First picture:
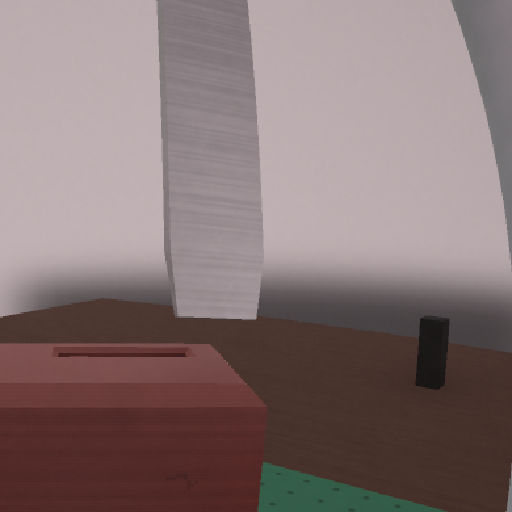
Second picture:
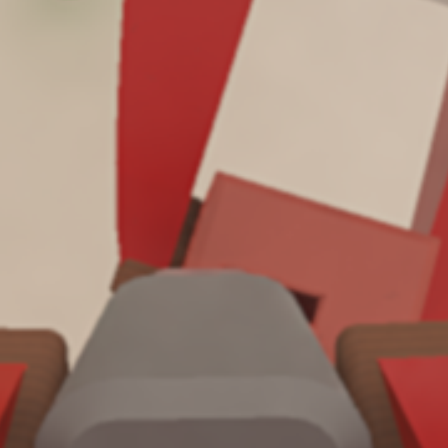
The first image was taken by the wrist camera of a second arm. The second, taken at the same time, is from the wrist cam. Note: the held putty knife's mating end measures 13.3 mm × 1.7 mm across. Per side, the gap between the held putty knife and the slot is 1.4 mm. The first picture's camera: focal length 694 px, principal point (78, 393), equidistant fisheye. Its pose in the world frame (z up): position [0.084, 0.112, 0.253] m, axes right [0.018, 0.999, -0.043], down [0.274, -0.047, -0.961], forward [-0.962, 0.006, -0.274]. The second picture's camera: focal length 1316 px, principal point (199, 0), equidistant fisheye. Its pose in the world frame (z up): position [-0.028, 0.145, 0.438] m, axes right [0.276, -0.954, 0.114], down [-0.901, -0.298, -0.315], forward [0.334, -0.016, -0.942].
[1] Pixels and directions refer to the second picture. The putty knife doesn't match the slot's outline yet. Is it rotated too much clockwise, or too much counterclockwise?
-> It's rotated too much counterclockwise.

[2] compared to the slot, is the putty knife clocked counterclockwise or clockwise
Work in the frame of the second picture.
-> counterclockwise

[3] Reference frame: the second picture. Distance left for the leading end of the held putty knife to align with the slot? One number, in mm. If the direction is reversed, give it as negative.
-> -11

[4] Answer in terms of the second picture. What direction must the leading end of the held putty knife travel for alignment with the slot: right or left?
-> right

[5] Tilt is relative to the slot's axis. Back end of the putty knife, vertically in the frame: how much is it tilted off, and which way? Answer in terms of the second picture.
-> 13°, down

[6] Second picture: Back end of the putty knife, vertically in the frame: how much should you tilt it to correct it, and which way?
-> 13°, up

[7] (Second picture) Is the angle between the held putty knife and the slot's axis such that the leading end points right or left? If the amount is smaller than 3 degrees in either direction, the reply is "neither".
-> right

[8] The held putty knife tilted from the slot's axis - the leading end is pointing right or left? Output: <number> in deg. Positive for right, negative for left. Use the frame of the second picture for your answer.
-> 4

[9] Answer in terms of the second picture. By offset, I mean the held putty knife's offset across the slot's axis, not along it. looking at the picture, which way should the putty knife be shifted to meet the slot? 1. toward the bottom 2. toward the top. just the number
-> 1

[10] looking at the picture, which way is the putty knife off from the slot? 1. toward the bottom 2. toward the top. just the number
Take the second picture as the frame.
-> 2

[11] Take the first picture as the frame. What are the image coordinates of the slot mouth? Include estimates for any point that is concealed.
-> (123, 351)

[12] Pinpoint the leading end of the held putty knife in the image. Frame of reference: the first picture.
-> (216, 318)

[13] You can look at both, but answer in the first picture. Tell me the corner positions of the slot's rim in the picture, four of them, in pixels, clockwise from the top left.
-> (58, 347), (185, 348), (190, 355), (57, 355)

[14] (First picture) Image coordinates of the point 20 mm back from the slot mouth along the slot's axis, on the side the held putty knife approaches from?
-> (124, 186)

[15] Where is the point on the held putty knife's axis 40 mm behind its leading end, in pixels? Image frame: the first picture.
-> (205, 24)

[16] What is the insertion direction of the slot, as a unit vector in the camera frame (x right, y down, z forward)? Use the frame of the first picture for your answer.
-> [0.00, 0.96, 0.27]

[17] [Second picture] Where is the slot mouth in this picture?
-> (268, 295)

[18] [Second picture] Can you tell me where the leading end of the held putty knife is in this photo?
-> (200, 271)

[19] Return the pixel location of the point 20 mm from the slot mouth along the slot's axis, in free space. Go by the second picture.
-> (286, 281)

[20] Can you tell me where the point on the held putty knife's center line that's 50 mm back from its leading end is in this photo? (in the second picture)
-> (201, 318)

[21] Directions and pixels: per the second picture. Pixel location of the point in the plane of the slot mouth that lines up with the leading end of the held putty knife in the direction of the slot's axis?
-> (198, 275)

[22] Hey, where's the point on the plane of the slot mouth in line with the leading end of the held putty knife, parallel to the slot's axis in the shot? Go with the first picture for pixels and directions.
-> (215, 351)

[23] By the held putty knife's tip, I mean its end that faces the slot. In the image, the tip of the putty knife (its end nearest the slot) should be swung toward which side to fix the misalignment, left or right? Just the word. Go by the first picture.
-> left

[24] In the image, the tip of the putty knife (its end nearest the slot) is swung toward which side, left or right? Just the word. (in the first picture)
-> right
